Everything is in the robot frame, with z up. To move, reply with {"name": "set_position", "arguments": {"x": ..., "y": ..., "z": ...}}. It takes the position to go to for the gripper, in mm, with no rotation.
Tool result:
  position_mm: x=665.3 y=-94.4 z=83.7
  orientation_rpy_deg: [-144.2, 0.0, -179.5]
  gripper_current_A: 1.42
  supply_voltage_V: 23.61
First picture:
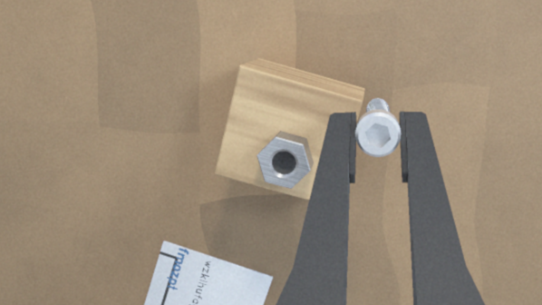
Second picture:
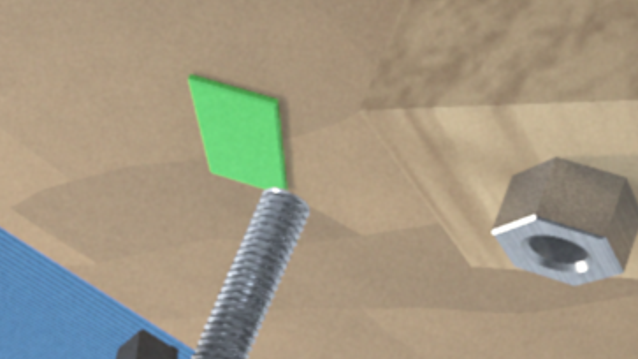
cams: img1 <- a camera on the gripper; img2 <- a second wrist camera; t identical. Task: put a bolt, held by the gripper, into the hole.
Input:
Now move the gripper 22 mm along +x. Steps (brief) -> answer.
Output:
Now at x=665.3 y=-94.4 z=83.7
Move by x=22.0 y=0.0 z=0.0
x: 665.3 + 22.0 = 687.3
y: -94.4 + 0.0 = -94.4
z: 83.7 + 0.0 = 83.7
Answer: {"name": "set_position", "arguments": {"x": 687.3, "y": -94.4, "z": 83.7}}
